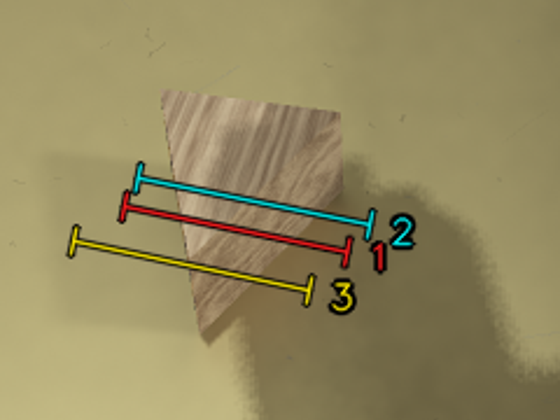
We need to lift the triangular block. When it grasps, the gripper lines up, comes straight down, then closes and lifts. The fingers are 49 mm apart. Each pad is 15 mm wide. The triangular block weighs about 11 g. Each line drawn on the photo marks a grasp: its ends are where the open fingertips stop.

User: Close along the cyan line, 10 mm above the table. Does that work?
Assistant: Yes
